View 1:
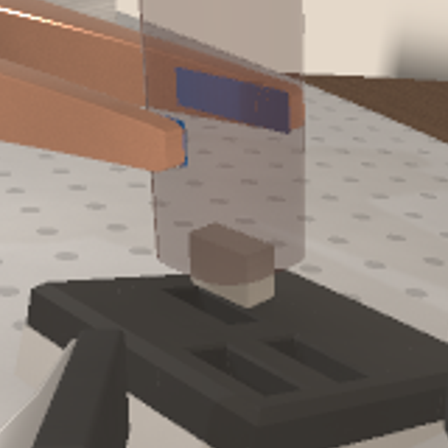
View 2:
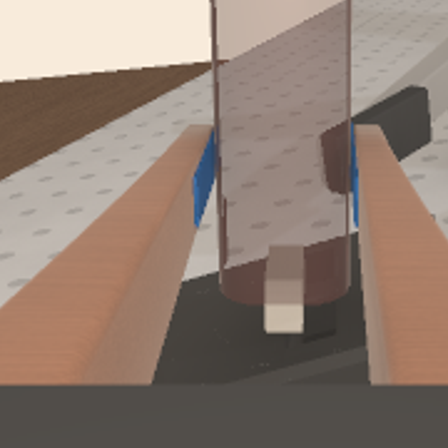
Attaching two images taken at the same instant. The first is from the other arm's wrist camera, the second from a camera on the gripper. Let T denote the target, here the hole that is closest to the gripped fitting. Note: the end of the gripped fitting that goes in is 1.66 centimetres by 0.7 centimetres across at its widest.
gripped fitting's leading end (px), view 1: (232, 290)
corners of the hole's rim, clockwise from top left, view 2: (291, 303), (334, 291), (335, 333), (287, 346)
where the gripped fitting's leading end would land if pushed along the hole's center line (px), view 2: (289, 324)
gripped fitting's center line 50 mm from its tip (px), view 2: (282, 64)
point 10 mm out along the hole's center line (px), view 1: (223, 255)
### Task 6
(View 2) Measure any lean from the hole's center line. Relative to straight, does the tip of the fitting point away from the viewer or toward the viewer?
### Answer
away
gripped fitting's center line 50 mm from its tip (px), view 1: (222, 39)
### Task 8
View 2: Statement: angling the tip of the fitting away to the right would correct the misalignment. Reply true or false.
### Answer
true
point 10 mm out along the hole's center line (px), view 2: (297, 273)
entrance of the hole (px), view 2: (312, 317)
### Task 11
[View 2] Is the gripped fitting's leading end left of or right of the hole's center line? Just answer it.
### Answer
left
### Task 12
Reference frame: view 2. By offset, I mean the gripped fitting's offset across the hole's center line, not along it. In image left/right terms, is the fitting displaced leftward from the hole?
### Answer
Yes
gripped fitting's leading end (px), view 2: (285, 312)
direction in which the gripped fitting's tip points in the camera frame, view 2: [0.00, 0.96, 0.29]
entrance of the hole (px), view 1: (213, 304)
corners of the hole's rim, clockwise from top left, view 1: (164, 289), (199, 287), (263, 319), (228, 323)
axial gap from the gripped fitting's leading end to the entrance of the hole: 2.6 mm
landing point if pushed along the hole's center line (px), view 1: (229, 302)
